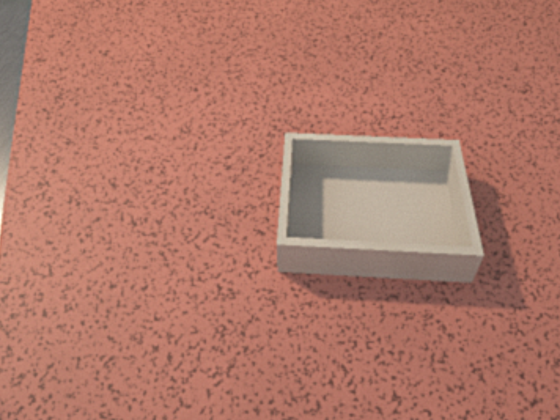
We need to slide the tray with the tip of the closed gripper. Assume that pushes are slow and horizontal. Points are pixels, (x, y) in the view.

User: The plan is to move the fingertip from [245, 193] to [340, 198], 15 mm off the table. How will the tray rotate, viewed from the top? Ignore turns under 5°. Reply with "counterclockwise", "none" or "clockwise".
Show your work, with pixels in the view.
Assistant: In the view, it goes mostly right.
The center of mass is at [371, 207]. Projected to the push's height, it's at [373, 199].
The push's line passes through the center of mass.
Pushing right, through the center of mass, slides it with almost no turn.
Answer: none
